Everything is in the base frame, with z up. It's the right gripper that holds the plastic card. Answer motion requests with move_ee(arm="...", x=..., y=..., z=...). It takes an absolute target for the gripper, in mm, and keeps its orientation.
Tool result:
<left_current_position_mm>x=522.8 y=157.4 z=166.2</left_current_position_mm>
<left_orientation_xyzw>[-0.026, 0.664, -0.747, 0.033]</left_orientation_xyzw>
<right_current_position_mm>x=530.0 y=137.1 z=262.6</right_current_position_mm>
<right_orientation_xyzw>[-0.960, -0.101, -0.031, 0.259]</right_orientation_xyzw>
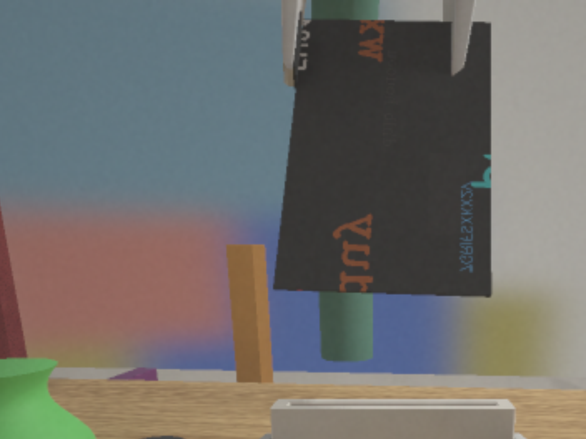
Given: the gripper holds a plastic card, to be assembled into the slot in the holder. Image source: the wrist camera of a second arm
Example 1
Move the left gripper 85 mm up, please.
move_ee(arm="left", x=522.8, y=157.4, z=251.2)
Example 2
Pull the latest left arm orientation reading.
[-0.026, 0.664, -0.747, 0.033]
